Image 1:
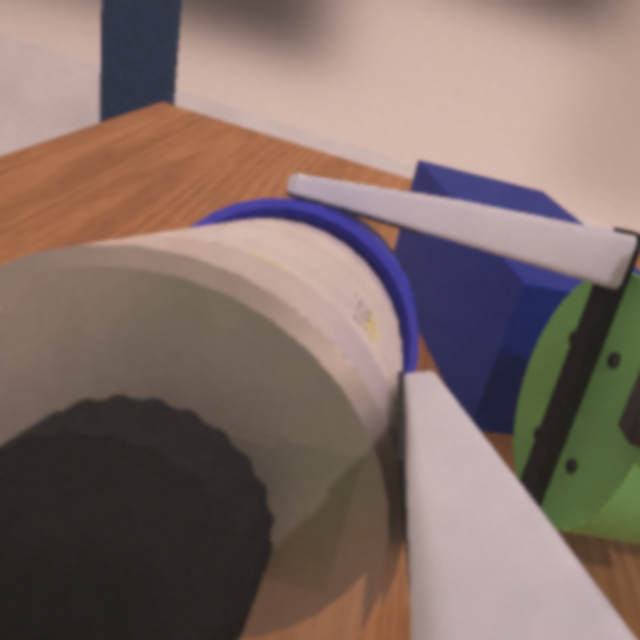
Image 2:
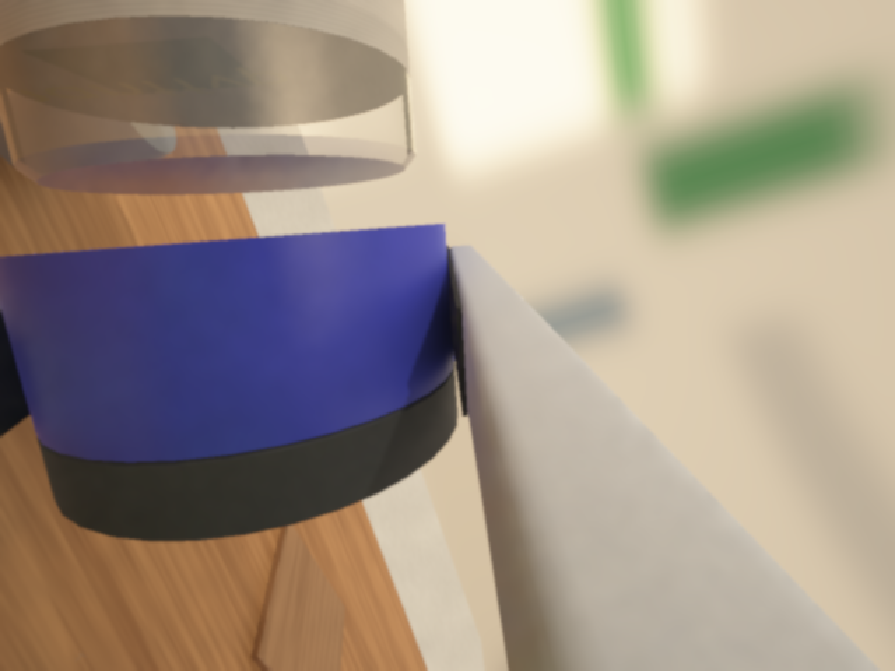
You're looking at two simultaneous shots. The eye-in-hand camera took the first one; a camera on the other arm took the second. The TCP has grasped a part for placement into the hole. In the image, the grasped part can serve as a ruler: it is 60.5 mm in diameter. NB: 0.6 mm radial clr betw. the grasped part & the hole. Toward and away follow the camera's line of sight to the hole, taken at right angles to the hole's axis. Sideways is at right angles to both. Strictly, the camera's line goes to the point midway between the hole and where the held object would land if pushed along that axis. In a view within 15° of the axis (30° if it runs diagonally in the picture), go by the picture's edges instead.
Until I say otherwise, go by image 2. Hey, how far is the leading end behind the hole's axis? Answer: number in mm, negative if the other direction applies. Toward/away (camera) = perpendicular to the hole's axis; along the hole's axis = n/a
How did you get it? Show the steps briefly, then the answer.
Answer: Image 2: leading end at [242, 179], hole at [248, 237]
Image 1: leading end at [277, 350], hole at [282, 344]
Let g be the gap along the axis, d the offset away from image 2's camera, and s the offset to the right in image 2
s ≈ 0.5 mm
In image 2 it looks 9.9 mm out along the axis: 1.0 g = 9.9
In image 1 it looks -0.1 mm across the axis (right is positive): -0.71 d - 0.7 s = -0.1
Solving: g = 9.9 mm, d = -0.4 mm
Answer: -0.4

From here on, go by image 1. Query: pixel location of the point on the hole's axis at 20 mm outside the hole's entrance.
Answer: [268, 361]

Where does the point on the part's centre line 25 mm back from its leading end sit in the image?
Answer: [257, 375]

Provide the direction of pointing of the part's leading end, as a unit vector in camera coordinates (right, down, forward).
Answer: [-0.02, -0.37, 0.93]

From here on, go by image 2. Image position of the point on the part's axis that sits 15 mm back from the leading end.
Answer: [227, 85]

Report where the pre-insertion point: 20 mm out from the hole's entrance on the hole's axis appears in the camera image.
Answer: [230, 117]

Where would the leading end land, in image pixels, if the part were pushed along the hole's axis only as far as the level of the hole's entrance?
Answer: [251, 237]

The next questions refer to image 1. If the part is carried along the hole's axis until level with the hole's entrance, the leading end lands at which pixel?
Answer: [283, 342]
